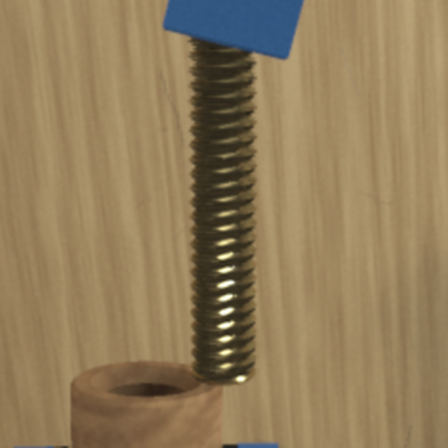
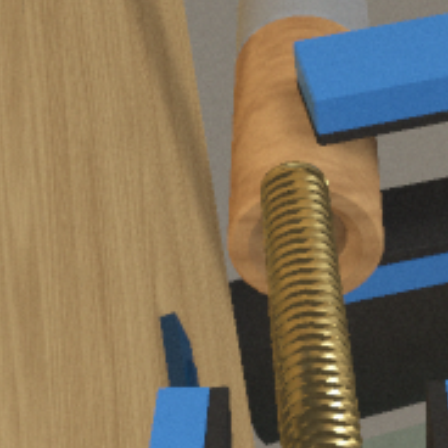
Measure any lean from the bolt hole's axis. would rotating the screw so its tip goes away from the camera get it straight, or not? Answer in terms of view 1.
no
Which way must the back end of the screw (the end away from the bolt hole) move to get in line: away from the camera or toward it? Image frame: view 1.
Away from the camera
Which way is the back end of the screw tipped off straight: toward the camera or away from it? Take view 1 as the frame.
The back end is tipped toward the camera.
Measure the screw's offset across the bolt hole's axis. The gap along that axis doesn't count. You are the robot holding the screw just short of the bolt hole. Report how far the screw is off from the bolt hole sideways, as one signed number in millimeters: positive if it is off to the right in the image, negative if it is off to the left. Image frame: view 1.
+7.0 mm
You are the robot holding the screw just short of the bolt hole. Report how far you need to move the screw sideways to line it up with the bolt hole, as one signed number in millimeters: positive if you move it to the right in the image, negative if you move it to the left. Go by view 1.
-7.0 mm
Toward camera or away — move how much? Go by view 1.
0.6 mm toward the camera.
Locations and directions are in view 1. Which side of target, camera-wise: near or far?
Far.
